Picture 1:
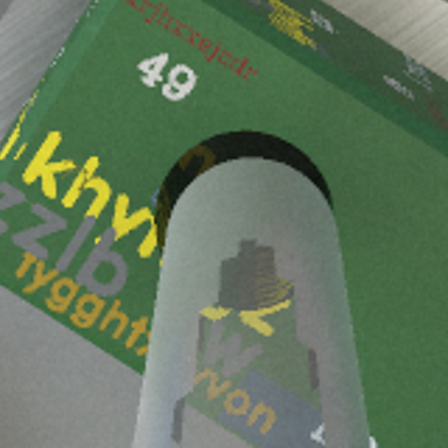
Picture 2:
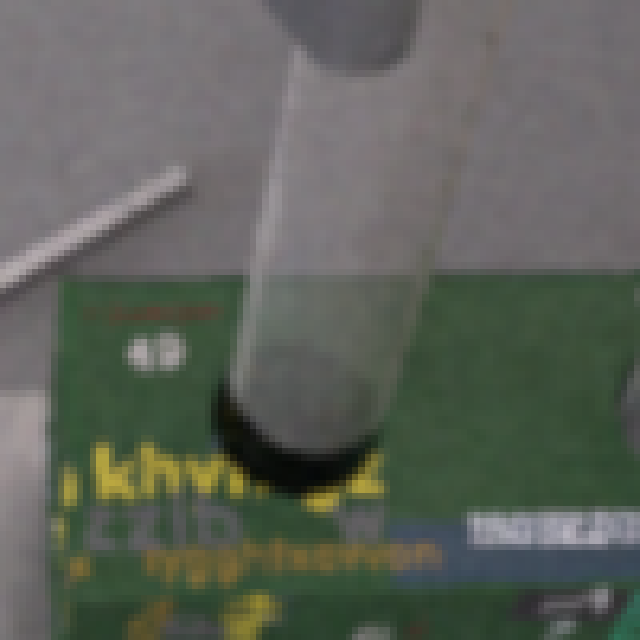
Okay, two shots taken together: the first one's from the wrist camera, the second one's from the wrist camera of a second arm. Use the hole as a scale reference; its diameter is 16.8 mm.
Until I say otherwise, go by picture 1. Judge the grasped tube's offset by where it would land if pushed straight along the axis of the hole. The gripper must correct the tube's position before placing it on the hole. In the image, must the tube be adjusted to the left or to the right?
To the left

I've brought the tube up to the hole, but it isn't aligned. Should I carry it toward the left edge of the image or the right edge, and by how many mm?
The left edge, 0.7 mm
